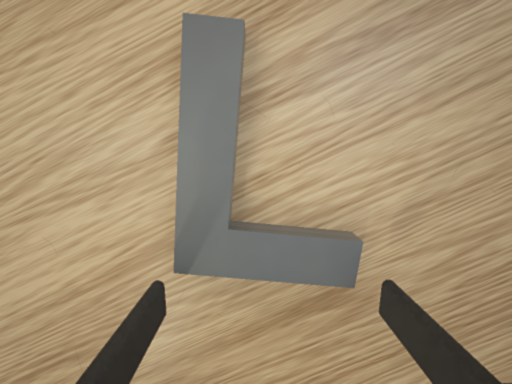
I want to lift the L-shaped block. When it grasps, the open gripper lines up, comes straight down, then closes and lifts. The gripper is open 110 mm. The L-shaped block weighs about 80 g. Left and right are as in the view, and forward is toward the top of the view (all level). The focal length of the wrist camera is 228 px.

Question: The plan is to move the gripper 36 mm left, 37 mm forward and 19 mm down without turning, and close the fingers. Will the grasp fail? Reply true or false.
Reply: true

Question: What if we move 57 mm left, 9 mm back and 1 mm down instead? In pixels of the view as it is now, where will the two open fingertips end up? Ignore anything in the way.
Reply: (59, 313) and (269, 312)

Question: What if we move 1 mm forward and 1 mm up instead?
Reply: (166, 296) and (379, 295)

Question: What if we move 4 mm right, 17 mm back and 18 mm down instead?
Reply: (185, 304) and (365, 303)

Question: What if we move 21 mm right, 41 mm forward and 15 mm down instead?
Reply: (209, 213) and (408, 213)

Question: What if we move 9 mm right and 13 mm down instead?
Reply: (191, 282) and (381, 281)

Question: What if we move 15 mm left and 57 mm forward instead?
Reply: (126, 187) and (358, 187)
